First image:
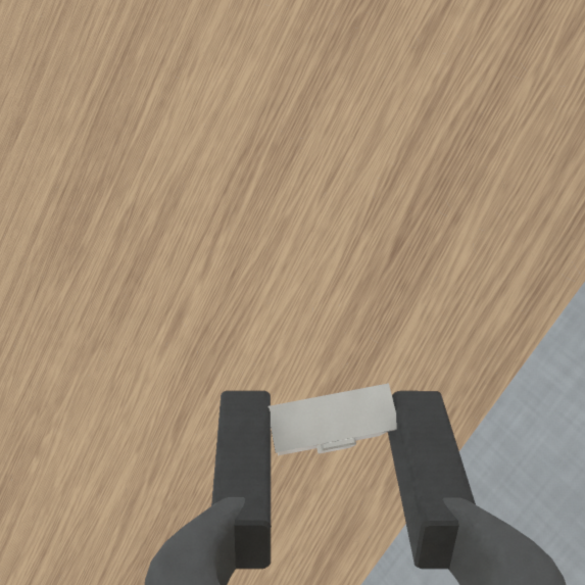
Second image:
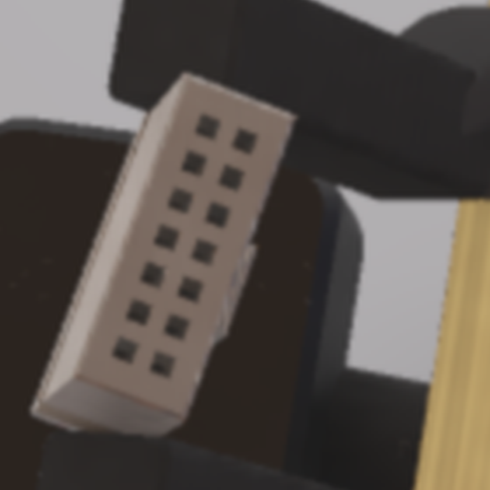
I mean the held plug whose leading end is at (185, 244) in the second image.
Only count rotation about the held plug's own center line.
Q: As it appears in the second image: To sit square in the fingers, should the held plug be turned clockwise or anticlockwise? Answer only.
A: anticlockwise
